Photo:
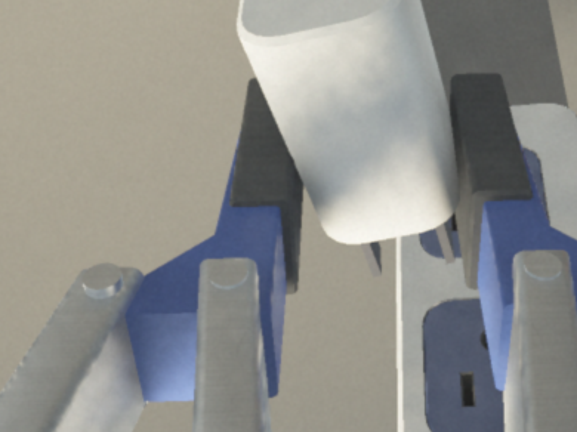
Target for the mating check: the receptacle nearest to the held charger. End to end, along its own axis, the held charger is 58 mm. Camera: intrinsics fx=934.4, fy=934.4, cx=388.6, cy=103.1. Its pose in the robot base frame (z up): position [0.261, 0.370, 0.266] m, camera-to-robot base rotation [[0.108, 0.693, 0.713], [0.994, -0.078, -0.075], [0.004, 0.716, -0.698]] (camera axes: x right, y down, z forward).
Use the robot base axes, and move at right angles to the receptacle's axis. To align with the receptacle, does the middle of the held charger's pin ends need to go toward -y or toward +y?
+y

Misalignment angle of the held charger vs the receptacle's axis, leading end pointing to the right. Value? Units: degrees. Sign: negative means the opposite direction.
6

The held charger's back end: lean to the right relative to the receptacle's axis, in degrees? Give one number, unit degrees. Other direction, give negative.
-6

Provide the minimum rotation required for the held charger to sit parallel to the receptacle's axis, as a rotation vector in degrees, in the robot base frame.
[0, 4, -6]

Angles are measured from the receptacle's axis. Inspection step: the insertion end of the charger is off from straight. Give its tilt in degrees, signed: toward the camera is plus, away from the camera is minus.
4°

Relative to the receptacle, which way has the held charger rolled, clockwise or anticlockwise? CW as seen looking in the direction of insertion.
Anticlockwise

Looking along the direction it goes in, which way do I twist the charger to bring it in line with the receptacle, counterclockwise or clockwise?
Twist it 3° clockwise.

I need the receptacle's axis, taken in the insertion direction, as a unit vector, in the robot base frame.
[1.00, 0.02, 0.00]

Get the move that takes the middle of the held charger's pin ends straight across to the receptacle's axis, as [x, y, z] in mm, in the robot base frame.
[-0.2, 12.8, 2.0]

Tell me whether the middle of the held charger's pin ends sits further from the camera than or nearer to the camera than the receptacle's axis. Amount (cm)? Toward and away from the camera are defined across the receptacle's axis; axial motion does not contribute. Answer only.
0.28 cm further

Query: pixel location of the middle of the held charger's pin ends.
x=411, y=233

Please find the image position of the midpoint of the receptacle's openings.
x=496, y=364

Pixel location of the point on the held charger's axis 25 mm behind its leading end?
x=377, y=133

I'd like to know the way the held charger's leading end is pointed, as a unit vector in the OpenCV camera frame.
[0.23, 0.72, 0.65]

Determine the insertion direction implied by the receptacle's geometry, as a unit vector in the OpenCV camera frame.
[0.13, 0.69, 0.71]

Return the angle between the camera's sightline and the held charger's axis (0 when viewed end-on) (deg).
42

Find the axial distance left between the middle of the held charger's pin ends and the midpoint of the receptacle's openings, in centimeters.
4.45

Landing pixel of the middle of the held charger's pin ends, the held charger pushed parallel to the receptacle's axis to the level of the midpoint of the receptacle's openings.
x=434, y=359

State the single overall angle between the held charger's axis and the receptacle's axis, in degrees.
7

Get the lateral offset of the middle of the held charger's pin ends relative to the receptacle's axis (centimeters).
1.30
